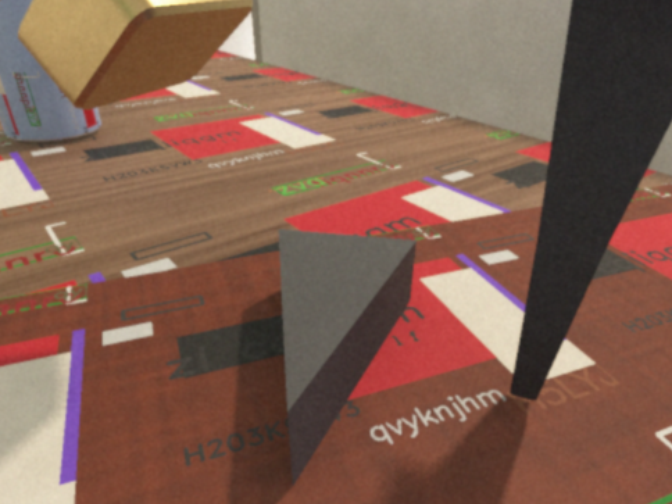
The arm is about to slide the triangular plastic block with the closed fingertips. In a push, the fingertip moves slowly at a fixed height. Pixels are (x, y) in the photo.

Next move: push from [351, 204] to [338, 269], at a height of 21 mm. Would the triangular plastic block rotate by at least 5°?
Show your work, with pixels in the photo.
In the photo, it goes mostly down.
The center of mass is at [332, 309]. Projected to the push's height, it's at [332, 291].
The push's line passes through the center of mass.
Pushing down, through the center of mass, slides it with almost no turn.
Answer: No
